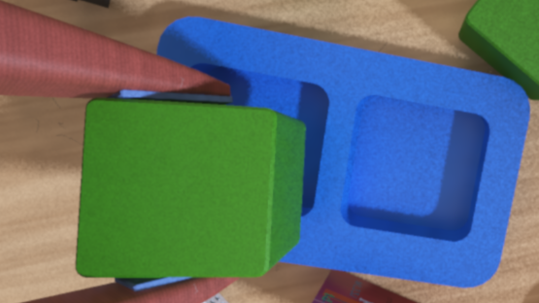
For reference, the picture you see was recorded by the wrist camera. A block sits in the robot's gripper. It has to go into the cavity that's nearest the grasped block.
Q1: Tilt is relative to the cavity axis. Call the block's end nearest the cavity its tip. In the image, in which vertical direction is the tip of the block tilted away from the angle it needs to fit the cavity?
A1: Down

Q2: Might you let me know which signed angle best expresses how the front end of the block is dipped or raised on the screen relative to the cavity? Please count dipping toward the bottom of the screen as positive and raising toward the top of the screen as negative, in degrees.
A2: +6°

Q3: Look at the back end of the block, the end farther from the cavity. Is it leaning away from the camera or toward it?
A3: Toward it

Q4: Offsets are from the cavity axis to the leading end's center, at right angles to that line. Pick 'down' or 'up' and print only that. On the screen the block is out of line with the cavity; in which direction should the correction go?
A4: up

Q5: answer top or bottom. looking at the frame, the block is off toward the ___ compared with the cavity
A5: bottom

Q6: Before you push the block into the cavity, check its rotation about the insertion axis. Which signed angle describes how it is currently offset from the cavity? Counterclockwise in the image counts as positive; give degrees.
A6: +7°

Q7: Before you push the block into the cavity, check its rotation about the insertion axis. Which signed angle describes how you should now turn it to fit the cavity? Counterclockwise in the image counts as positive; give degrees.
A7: -7°

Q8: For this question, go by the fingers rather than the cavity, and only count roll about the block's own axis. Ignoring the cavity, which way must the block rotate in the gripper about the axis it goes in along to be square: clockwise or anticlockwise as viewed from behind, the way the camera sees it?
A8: anticlockwise

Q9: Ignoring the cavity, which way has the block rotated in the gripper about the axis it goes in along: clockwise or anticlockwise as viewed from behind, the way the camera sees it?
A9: clockwise

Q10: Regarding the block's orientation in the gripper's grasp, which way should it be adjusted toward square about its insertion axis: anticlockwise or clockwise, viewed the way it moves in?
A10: Anticlockwise
